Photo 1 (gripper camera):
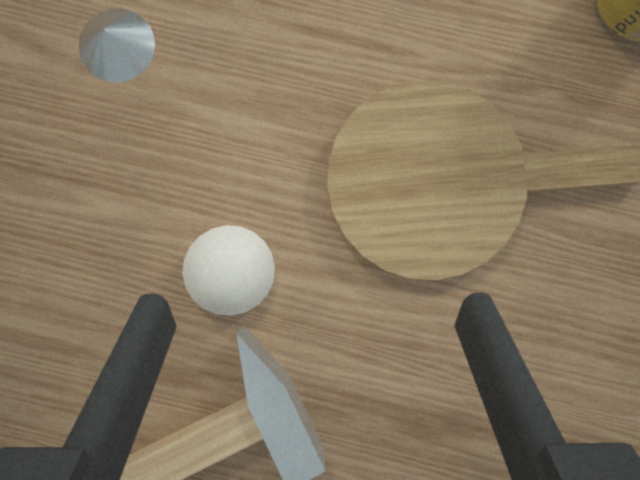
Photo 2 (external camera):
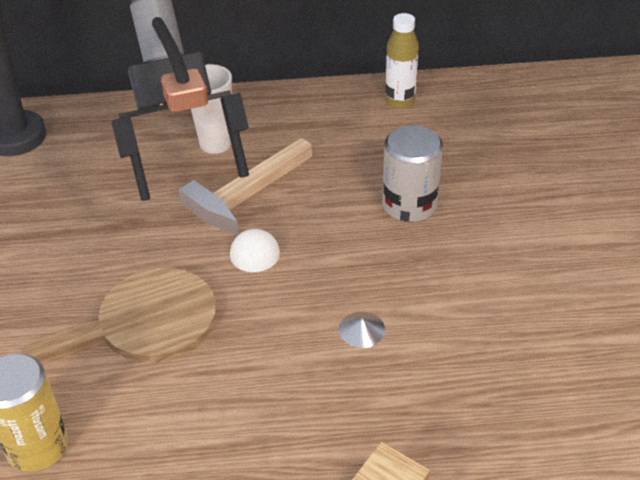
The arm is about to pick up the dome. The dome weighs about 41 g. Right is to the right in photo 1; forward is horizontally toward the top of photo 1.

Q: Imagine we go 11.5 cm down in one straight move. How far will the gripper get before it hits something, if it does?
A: About 9.0 cm
